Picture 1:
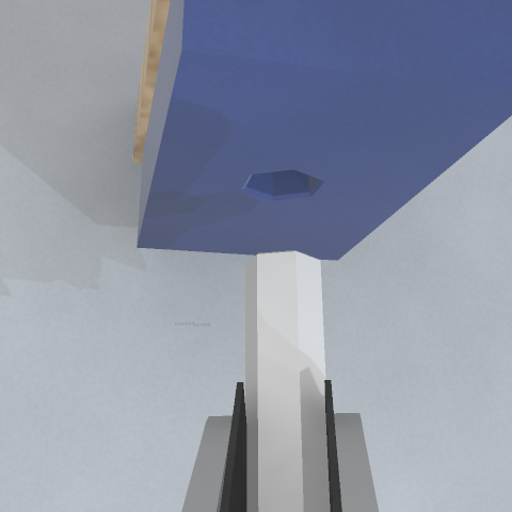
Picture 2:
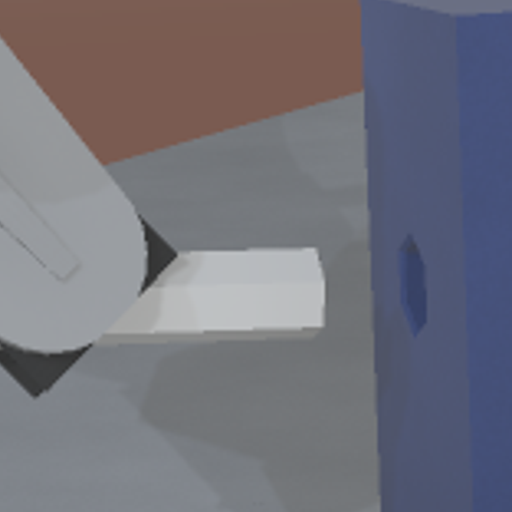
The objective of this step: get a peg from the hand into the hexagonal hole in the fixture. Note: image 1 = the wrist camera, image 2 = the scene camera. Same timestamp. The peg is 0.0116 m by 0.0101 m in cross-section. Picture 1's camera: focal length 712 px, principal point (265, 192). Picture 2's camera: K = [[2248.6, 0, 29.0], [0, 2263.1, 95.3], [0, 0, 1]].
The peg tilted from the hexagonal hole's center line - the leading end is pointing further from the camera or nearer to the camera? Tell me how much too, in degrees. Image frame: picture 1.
Further, 3 deg

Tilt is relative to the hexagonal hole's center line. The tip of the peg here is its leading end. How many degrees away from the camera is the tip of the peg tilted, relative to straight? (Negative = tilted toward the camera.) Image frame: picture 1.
3°

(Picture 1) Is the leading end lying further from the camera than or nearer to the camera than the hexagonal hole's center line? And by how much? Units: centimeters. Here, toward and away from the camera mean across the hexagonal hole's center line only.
Further, 0.01 cm

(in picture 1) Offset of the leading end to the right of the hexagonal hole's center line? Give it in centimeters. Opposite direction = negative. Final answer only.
-0.01

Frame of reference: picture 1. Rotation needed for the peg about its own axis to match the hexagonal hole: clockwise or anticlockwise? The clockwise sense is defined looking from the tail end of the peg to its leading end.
Anticlockwise

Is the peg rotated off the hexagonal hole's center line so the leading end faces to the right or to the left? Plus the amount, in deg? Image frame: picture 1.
Left, 1 deg
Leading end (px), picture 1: (282, 261)
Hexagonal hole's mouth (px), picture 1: (282, 186)
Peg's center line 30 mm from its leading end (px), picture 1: (287, 472)
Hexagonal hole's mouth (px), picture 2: (412, 284)
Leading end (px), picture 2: (316, 293)
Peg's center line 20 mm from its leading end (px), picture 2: (159, 298)
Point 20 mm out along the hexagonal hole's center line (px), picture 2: (257, 297)
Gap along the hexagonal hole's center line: 1.24 cm
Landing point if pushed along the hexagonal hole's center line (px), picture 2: (412, 285)
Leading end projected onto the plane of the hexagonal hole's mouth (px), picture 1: (281, 186)
